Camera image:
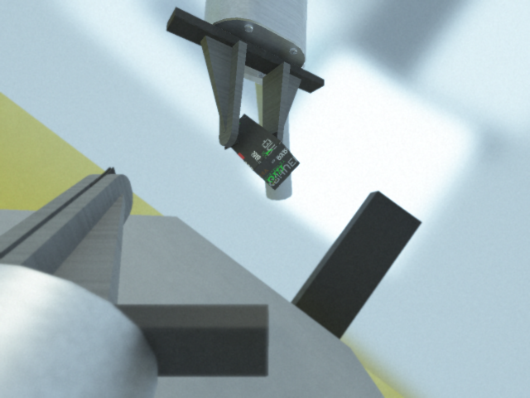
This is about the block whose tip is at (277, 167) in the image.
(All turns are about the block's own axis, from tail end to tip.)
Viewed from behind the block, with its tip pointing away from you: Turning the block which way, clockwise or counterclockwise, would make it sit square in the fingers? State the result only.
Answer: clockwise

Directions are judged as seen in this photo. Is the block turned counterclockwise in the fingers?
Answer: no

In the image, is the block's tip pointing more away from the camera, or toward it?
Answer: toward

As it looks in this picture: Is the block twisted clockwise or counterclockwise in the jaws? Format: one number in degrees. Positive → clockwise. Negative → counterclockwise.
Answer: 25
